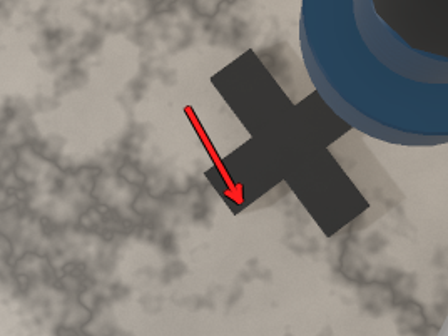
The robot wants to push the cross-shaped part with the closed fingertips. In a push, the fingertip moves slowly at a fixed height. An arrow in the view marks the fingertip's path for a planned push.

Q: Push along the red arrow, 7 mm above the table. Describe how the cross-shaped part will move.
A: It slides, and turns counterclockwise by about 30° (seen from above).
